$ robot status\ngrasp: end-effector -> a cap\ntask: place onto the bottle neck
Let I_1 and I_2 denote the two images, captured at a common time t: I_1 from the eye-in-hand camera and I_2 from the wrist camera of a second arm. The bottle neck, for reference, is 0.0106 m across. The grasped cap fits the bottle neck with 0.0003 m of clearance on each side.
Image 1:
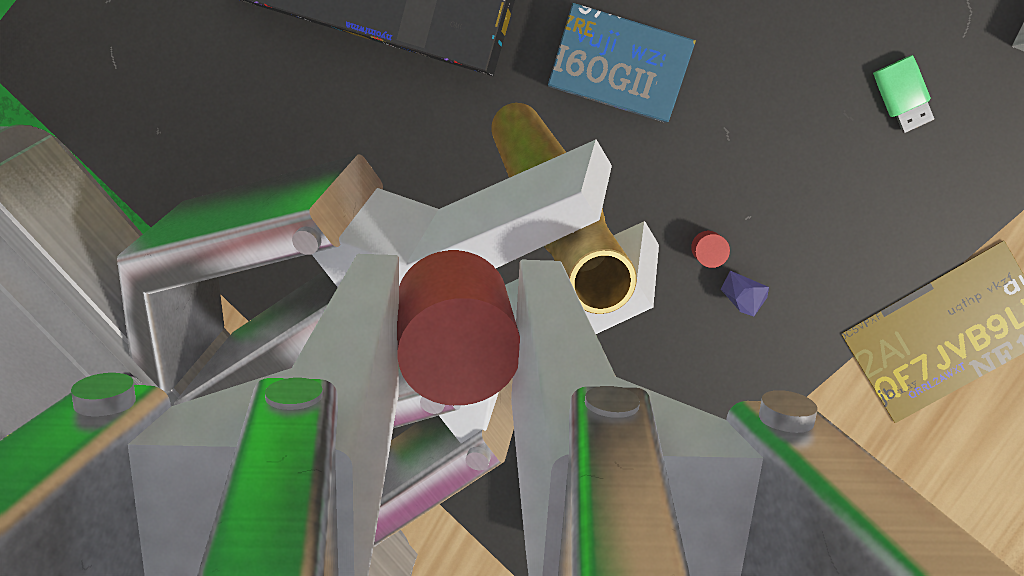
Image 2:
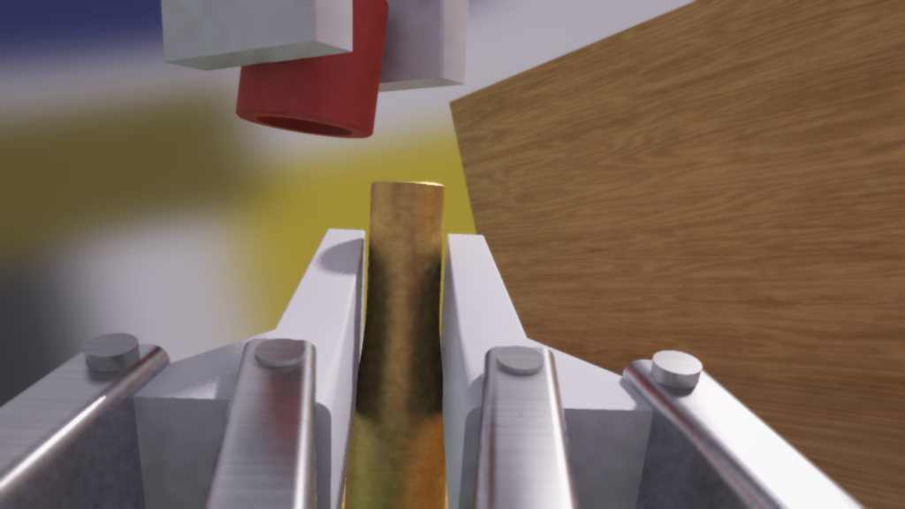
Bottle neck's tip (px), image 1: (602, 282)
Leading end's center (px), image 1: (451, 299)
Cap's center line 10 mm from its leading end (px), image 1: (457, 333)
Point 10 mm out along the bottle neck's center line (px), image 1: (617, 308)
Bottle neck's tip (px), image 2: (408, 184)
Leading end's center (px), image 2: (305, 126)
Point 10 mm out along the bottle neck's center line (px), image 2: (410, 114)
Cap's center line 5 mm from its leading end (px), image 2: (310, 83)
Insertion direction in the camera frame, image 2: [-0.04, 1.00, 0.02]
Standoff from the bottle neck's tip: 4.7 mm
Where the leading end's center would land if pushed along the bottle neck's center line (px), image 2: (303, 167)
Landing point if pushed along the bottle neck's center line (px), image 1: (450, 287)
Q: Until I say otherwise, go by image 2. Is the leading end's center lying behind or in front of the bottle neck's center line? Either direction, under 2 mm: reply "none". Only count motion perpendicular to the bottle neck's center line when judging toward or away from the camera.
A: In front
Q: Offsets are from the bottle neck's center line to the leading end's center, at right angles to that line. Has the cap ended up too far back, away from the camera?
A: No
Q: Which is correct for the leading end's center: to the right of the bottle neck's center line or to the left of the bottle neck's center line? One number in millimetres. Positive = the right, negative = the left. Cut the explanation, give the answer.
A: -13.4
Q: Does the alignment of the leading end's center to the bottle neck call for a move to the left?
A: No
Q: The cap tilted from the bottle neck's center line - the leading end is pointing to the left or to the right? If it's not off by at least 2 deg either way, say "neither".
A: Left
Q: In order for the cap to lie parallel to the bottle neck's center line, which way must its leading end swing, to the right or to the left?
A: Right
